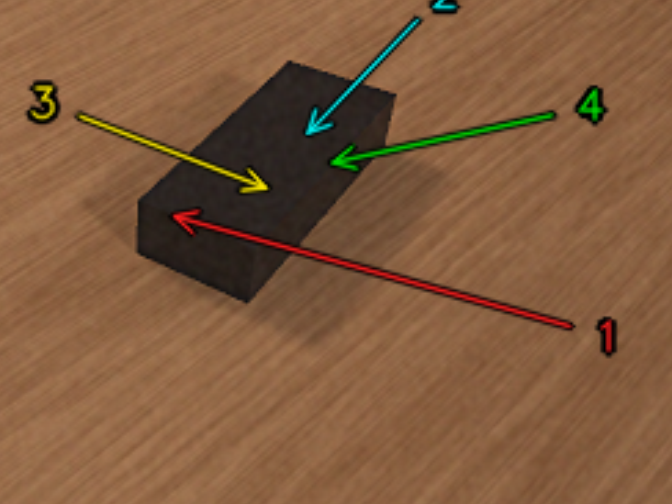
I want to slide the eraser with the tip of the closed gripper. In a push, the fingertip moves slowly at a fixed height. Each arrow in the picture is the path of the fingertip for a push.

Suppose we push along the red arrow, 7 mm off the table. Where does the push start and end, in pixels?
From (570, 326) to (174, 216)

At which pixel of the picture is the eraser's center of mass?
(270, 171)

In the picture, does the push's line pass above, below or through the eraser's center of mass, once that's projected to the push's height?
Below it

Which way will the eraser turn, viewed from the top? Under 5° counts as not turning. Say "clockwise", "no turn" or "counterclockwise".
clockwise
